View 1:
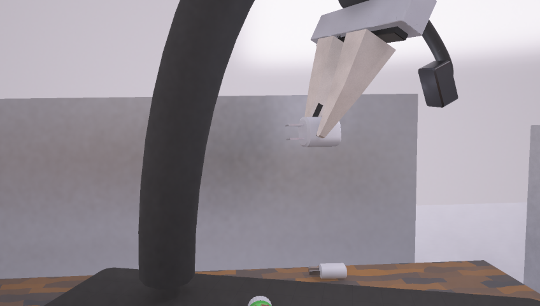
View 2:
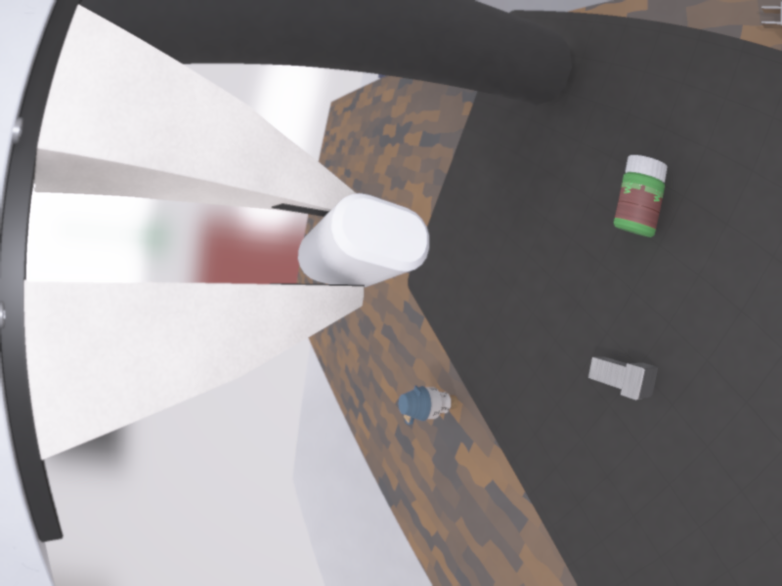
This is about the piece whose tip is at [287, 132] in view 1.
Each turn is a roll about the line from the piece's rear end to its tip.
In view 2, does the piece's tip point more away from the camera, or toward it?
away
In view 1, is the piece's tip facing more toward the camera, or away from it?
toward
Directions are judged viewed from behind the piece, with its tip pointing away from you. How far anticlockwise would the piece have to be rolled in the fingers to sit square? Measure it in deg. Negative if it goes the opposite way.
13
